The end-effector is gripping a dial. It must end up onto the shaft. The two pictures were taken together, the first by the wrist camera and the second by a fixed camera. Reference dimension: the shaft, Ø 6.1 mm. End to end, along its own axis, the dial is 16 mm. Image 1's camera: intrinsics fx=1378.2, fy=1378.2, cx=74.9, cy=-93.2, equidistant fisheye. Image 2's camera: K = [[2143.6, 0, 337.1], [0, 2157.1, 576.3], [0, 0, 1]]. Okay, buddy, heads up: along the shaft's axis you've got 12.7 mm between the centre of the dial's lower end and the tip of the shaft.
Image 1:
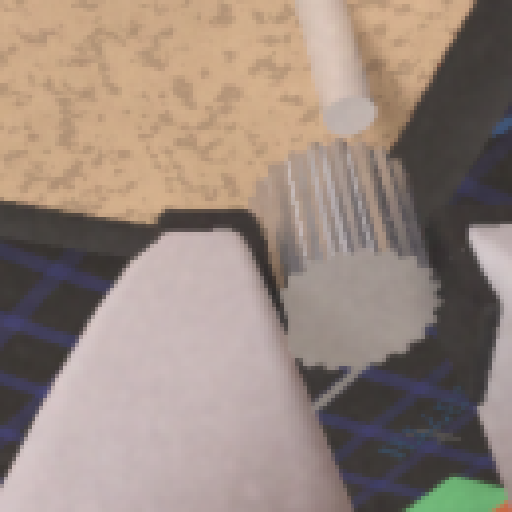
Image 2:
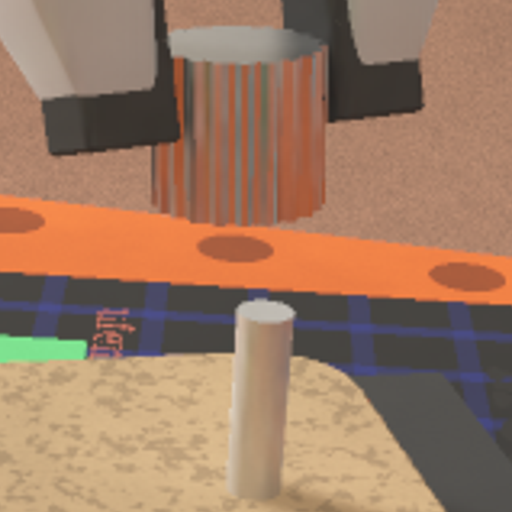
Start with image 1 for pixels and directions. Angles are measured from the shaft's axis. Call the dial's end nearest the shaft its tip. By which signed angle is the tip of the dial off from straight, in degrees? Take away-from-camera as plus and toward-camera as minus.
+5°
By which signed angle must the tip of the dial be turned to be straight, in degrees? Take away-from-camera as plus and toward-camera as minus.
-5°
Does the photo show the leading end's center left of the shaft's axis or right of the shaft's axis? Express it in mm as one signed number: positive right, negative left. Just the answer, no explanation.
-4.3
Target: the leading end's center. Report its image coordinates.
(330, 202)
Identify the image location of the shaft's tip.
(350, 116)
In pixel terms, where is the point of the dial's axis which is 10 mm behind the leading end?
(344, 269)
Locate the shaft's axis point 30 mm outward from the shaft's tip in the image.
(402, 326)
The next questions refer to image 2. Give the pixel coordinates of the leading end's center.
(237, 201)
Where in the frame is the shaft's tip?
(265, 311)
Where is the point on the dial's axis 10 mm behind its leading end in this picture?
(238, 104)
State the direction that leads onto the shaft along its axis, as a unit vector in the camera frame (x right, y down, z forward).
[-0.08, 0.87, 0.49]
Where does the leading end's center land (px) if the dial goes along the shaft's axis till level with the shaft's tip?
(230, 318)
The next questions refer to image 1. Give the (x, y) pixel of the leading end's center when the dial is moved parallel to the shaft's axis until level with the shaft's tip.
(311, 119)
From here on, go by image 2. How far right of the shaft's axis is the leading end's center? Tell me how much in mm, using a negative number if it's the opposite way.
-3.6
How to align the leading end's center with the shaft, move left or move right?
Right
